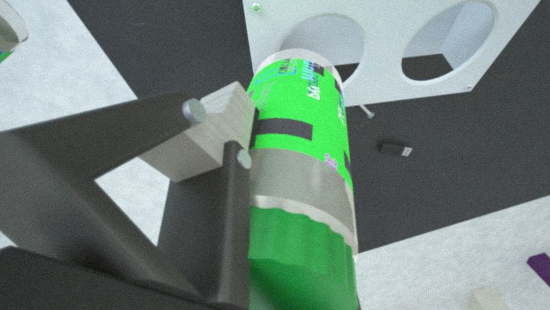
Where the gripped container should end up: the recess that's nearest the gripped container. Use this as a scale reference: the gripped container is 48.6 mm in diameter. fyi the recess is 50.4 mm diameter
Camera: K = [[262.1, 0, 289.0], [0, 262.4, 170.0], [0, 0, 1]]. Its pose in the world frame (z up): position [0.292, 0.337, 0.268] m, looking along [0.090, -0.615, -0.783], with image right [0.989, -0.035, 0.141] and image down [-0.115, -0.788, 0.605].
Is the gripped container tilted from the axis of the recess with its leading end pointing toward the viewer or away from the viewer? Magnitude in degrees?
19° away
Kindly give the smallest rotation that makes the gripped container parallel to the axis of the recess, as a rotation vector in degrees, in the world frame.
[15, 14, 5]
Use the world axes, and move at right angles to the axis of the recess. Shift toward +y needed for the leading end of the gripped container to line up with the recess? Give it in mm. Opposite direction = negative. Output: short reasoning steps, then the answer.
Move to the right ≈ 17.0 mm, along [0.95, 0.28, 0.10]
Move away from the viewer ≈ 1.0 mm, along [0.30, -0.89, -0.36]
y: 17.0 × 0.28 + 1.0 × -0.89 = 3.9 mm
=> 3.9
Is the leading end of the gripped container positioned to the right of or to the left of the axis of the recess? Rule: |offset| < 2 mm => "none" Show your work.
Leading end at (296, 94), recess at (320, 62)
Gap along the axis ≈ 18.7 mm
Pushed straight in, it lands at (291, 71)
Its miss has a component of 30.4 px to the left
Scale that way ≈ 1.78 px/mm
Offset = 30.4 / 1.78 = 17.1 mm
=> left
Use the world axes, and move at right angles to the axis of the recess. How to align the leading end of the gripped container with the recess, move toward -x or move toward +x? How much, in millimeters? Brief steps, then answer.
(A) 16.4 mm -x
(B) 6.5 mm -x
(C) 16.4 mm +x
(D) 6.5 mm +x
Move to the right ≈ 17.0 mm, along [0.95, 0.28, 0.10]
Move away from the viewer ≈ 1.0 mm, along [0.30, -0.89, -0.36]
x: 17.0 × 0.95 + 1.0 × 0.3 = 16.4 mm
=> C
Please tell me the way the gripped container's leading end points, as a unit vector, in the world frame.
[0.24, 0.10, -0.96]
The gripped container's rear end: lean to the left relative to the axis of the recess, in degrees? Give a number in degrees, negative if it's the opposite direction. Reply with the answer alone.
9
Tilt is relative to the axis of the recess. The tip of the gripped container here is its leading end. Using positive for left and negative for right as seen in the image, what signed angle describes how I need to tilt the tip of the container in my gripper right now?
9°
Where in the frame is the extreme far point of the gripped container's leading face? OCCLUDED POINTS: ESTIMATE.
(305, 127)
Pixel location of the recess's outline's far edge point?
(327, 93)
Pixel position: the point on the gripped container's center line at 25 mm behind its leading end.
(292, 119)
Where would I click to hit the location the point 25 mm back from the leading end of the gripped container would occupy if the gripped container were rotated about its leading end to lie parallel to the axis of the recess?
(305, 130)
